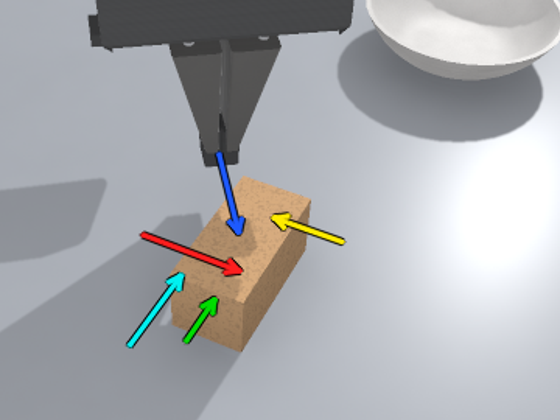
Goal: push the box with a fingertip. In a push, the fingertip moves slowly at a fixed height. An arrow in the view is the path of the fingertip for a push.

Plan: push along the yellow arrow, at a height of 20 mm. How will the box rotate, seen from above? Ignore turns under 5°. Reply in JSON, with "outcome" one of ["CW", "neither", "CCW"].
{"outcome": "CCW"}
